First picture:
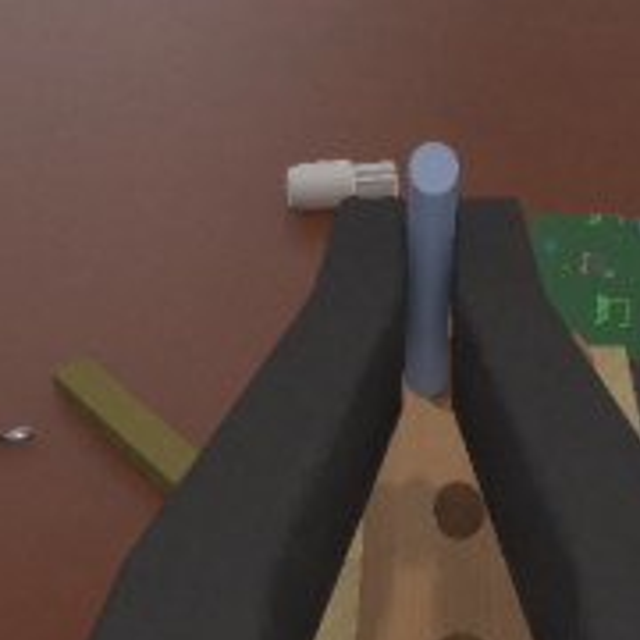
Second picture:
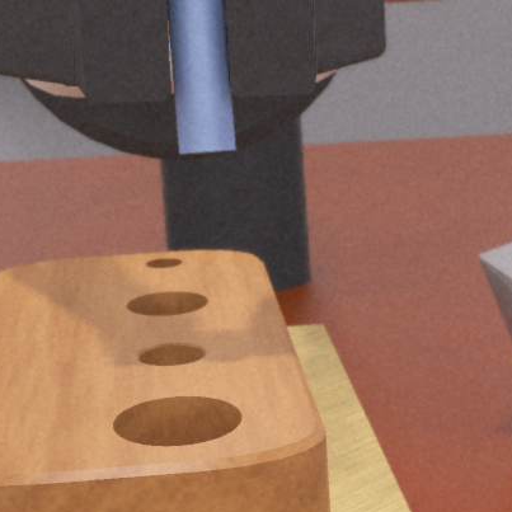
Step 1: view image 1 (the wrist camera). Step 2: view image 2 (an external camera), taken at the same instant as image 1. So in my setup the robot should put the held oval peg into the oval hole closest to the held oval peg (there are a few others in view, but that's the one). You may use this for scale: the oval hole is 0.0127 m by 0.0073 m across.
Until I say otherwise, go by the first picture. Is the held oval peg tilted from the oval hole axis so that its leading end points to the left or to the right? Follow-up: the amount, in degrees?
1 degree left

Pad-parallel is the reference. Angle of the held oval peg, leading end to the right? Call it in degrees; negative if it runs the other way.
-1

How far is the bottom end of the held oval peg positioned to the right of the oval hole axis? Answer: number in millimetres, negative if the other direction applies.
-5.5

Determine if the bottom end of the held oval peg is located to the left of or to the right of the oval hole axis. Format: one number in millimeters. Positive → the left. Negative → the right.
5.5

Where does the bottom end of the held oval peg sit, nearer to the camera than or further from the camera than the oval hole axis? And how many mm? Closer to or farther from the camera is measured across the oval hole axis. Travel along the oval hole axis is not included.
4.1 mm further

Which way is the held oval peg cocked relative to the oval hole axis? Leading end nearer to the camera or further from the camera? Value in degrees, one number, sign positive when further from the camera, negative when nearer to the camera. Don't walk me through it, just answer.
7
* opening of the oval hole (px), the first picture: (458, 508)
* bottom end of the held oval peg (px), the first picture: (425, 369)
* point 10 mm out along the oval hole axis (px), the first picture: (461, 457)
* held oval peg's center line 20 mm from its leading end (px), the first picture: (430, 258)
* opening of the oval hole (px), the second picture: (171, 354)
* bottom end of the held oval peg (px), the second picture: (207, 151)
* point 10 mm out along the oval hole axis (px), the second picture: (165, 264)
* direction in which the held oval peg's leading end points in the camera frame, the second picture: [0.08, 0.99, 0.09]
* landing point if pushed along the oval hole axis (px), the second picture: (222, 357)
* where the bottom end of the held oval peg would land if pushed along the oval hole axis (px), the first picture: (422, 489)

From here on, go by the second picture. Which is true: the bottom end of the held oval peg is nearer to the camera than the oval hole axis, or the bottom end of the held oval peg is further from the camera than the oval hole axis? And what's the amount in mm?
4.2 mm nearer

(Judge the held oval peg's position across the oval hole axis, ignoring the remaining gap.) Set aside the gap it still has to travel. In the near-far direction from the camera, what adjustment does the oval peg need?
Move it farther from the camera.
